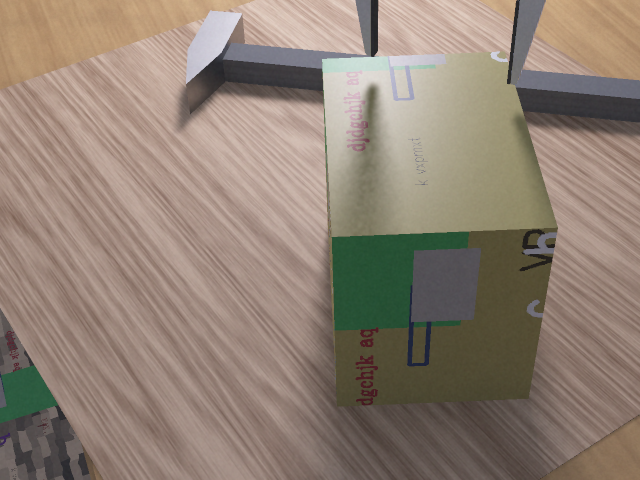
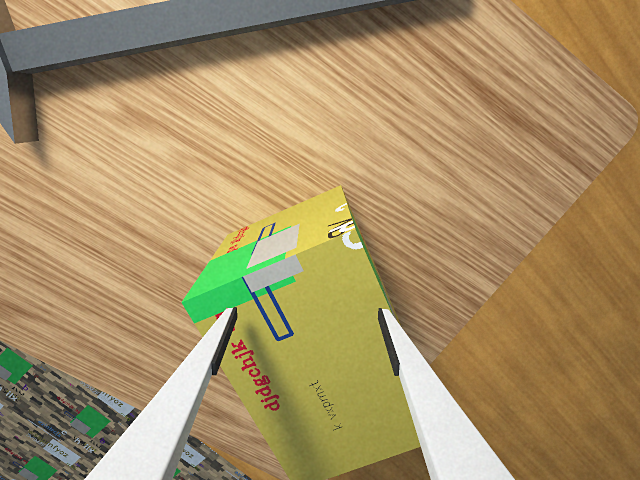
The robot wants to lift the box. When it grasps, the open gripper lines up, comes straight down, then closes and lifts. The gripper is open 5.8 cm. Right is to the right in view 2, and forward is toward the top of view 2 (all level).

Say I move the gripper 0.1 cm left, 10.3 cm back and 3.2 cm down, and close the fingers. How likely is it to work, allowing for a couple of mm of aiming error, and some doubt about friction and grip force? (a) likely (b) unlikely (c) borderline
b

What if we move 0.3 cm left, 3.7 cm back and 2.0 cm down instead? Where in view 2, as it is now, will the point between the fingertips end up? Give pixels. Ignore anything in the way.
(303, 359)

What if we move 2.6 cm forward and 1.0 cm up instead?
(306, 263)

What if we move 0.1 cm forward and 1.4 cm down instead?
(308, 295)

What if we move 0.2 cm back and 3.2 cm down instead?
(309, 283)

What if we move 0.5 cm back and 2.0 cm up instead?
(307, 351)

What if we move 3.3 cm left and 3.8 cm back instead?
(232, 389)

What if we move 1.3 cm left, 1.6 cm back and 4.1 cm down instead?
(285, 301)

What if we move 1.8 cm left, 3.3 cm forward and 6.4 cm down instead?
(274, 200)
